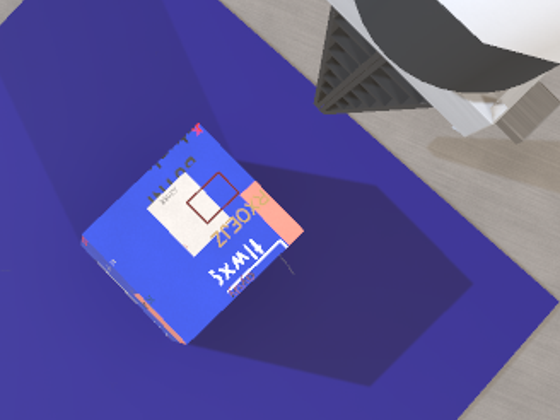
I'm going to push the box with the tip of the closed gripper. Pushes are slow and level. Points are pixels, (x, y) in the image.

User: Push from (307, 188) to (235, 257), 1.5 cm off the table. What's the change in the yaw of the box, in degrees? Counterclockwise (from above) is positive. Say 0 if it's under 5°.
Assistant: -16
